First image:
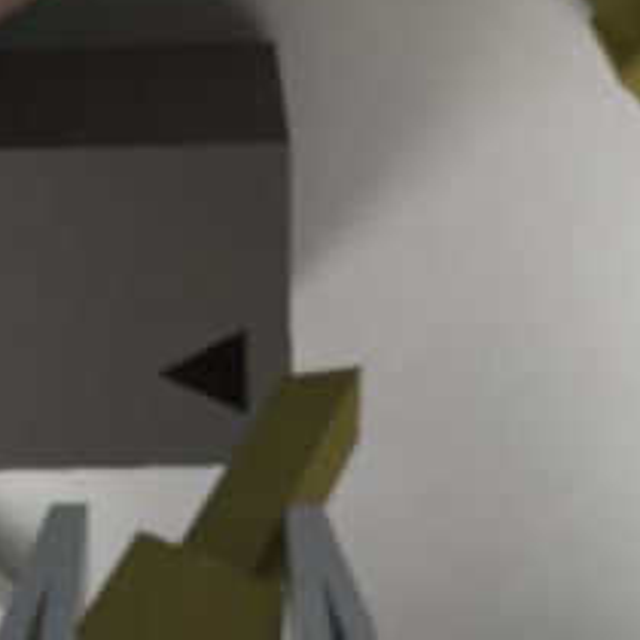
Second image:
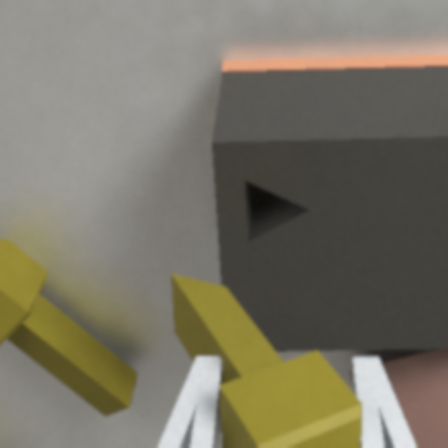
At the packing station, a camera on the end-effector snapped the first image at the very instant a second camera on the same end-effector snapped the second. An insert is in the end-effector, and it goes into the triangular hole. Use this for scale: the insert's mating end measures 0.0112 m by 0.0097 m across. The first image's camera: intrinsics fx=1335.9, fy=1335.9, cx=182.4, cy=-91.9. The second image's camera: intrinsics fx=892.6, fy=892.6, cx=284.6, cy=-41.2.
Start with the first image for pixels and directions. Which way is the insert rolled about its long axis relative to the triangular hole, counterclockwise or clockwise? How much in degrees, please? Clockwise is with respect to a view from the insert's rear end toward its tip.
2° clockwise
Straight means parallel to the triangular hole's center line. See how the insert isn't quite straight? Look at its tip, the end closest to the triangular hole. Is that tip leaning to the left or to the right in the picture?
Right
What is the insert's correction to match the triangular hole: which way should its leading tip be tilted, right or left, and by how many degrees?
Left, 28 degrees
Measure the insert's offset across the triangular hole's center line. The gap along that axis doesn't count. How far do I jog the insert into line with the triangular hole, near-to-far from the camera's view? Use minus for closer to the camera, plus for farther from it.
+7 mm
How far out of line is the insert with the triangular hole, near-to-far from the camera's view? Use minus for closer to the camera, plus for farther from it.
-7 mm
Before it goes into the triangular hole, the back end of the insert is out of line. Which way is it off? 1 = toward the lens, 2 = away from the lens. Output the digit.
2
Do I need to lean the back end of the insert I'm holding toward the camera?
Yes.
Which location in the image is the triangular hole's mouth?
(216, 373)
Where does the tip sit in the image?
(334, 391)
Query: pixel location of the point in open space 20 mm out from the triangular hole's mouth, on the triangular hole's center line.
(220, 492)
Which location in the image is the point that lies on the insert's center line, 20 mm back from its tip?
(261, 525)
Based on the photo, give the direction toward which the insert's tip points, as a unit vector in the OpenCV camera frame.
[0.46, -0.39, 0.80]
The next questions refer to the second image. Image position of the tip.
(189, 296)
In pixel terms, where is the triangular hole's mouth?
(267, 211)
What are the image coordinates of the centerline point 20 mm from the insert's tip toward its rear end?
(237, 365)
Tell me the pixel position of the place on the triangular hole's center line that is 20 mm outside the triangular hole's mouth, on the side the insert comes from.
(264, 285)
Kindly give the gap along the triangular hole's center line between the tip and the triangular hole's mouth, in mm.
13
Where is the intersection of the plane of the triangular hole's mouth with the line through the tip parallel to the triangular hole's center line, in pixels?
(197, 247)
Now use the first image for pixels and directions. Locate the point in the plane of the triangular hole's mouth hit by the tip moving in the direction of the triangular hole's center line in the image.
(323, 319)
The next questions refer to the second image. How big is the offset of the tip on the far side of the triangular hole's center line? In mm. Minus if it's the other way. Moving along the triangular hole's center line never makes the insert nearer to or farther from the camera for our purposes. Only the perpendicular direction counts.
9
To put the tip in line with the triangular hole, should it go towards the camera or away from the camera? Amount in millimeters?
9 mm towards
